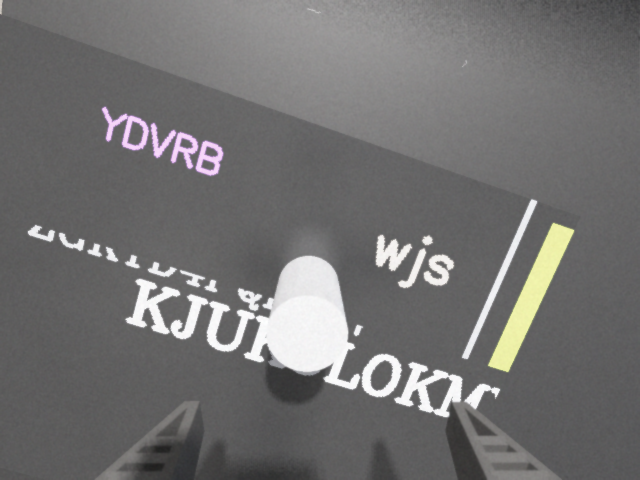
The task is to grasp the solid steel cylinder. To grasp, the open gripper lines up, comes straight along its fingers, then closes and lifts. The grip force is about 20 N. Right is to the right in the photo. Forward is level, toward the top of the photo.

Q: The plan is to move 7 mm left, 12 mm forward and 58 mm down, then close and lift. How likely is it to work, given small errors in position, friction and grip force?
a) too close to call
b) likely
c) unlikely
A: b

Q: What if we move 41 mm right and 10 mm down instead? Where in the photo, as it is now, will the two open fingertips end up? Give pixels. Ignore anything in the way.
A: (338, 396) and (565, 396)

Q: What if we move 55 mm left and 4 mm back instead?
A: (14, 429) and (263, 429)
